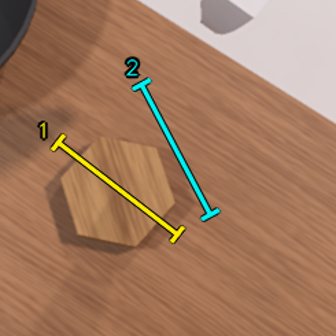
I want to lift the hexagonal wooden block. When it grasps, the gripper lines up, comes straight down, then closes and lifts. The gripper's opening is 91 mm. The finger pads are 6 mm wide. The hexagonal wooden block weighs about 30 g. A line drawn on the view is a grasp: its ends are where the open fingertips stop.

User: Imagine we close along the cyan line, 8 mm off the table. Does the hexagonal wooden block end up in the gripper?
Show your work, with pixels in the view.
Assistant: Open fingertips: [141, 84] and [210, 214]
Way in: clear.
Between the pads: nothing. They close 8 mm to the side of it.
Answer: No.
